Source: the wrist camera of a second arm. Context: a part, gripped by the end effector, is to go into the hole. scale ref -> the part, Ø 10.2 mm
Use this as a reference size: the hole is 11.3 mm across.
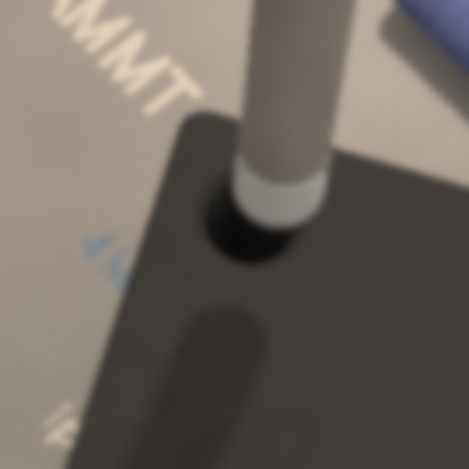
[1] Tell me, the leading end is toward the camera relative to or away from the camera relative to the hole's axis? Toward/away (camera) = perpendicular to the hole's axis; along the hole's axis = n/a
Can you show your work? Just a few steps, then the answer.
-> Leading end at [278, 190], hole at [250, 218]
Gap along the axis ≈ 12.2 mm
Pushed straight in, it lands at [269, 236]
Its miss has a component of 15.1 px toward the camera
Scale that way ≈ 7.6 px/mm
Offset = 15.1 / 7.6 = 2.0 mm
Answer: toward
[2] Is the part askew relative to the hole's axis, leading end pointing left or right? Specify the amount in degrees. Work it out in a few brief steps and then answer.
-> Leading end at [278, 190]
30 mm back along its center line: [298, 41]
If it were straight, that would be at [305, 54]
The difference has a component of 8.5 px left
At about 9.92 px/mm, that's 8.5 / 9.92 = 0.9 mm
Its back end leans asin(0.9 / 30) = 2° that way, so its leading end points right
Answer: right, 2 degrees
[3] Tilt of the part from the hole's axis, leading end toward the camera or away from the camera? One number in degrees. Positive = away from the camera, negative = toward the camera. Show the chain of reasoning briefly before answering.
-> If it were straight, the part would be seen about 27° from end-on
It's seen about 29° from end-on
Its back end leans 29 - 27 = 2° away from the camera, so its leading end points toward the camera
Answer: -2
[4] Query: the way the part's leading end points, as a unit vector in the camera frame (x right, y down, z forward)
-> [-0.01, 0.27, 0.96]
